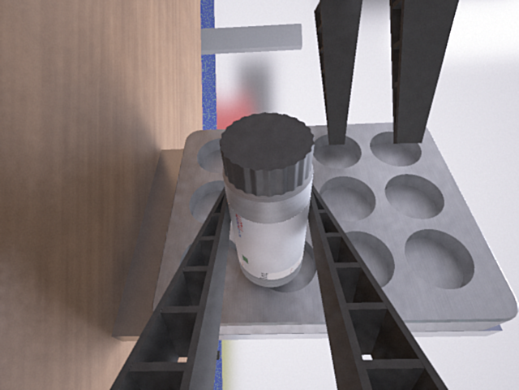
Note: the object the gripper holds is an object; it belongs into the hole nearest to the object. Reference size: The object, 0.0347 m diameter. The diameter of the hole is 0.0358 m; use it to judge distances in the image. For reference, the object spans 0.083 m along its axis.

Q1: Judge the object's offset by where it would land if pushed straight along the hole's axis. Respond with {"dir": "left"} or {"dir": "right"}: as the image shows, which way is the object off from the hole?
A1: {"dir": "left"}
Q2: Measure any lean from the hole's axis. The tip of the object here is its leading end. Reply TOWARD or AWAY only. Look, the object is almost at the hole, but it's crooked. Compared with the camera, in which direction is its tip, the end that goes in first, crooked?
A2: TOWARD
